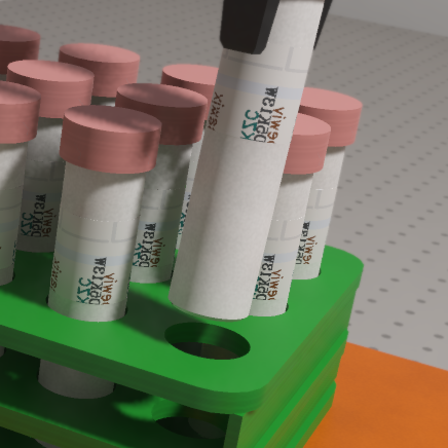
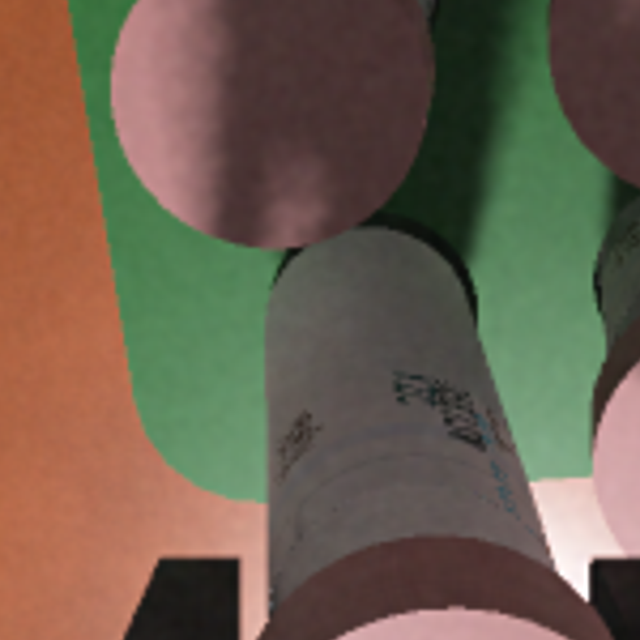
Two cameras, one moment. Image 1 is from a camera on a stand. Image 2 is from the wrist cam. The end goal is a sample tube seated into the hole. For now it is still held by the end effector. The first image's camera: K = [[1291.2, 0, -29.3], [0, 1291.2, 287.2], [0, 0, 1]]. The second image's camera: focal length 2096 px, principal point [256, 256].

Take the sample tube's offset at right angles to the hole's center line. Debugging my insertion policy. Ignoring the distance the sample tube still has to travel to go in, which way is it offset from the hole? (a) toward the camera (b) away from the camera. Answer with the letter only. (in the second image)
a

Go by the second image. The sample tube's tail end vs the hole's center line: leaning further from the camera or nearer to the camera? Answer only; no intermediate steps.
Nearer

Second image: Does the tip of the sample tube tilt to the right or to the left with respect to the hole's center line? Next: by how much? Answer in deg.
Left, 7.1°

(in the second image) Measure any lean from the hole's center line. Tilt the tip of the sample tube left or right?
Right
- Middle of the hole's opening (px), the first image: [207, 340]
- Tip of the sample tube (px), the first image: [207, 309]
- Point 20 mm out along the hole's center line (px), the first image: [221, 264]
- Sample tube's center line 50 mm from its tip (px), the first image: [254, 104]
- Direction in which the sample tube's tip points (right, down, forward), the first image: [-0.17, 0.94, 0.29]
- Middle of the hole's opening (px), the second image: [373, 312]
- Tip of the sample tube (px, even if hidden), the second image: [366, 323]
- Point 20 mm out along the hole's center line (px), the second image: [356, 379]
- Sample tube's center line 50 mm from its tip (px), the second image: [402, 533]
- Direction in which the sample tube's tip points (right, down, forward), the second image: [0.00, -0.27, 0.96]
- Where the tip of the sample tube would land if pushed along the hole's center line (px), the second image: [373, 299]
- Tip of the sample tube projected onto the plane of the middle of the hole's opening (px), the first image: [201, 338]

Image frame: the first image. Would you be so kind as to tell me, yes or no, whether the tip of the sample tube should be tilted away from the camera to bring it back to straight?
Yes

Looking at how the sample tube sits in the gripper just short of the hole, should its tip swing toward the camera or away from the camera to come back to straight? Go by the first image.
Its tip should swing 6.9° away from the camera.
